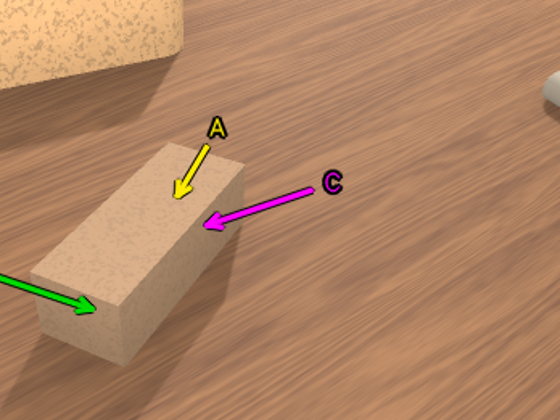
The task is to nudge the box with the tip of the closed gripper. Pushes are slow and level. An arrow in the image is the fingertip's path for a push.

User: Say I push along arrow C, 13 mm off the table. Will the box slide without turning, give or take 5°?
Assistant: No
